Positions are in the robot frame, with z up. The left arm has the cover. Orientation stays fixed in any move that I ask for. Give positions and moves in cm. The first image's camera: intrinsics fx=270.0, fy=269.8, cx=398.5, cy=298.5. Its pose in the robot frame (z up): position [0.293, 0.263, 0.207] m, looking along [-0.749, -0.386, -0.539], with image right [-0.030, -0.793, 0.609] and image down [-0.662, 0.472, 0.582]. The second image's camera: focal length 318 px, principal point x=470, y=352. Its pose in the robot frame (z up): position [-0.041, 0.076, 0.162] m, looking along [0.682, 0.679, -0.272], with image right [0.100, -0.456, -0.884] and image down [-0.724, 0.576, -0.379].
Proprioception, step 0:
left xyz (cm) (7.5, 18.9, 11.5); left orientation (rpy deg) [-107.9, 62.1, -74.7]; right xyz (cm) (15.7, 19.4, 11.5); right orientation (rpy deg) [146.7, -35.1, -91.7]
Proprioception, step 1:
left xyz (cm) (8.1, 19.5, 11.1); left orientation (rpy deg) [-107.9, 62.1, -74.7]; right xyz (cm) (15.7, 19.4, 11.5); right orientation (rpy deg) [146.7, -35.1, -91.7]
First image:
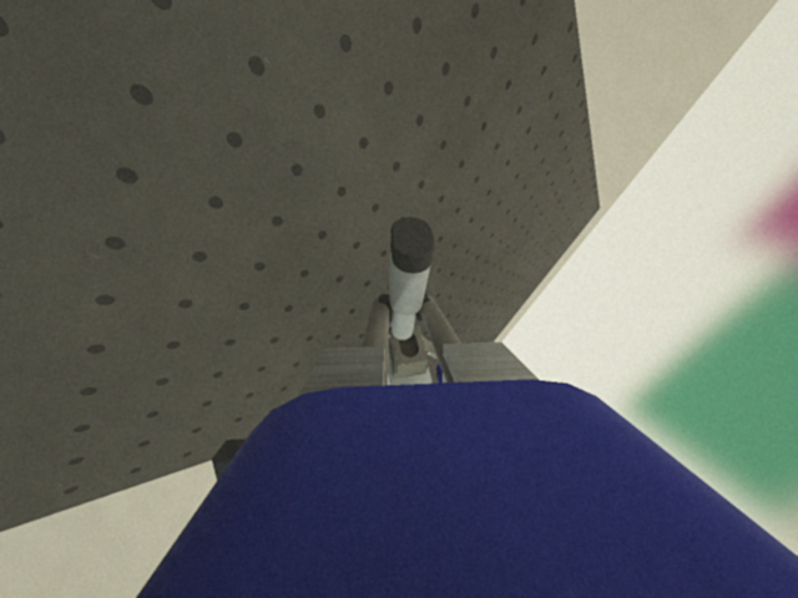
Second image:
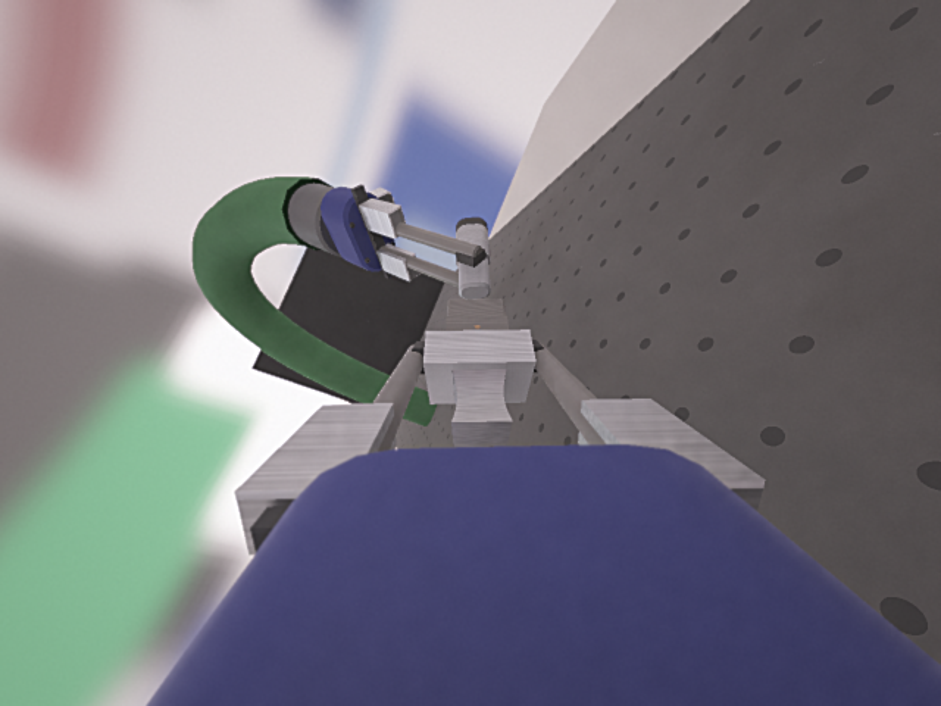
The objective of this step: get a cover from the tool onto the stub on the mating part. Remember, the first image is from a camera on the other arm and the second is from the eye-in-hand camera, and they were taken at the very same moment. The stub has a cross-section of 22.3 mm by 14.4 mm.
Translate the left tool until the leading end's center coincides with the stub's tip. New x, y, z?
(11.1, 20.2, 11.1)

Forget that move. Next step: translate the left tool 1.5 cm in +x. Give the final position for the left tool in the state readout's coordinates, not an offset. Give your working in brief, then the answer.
Now at (8.1, 19.5, 11.1)
Move by (1.5, 0.0, 0.0)
x: 8.1 + 1.5 = 9.6
y: 19.5 + 0.0 = 19.5
z: 11.1 + 0.0 = 11.1
So: (9.6, 19.5, 11.1)
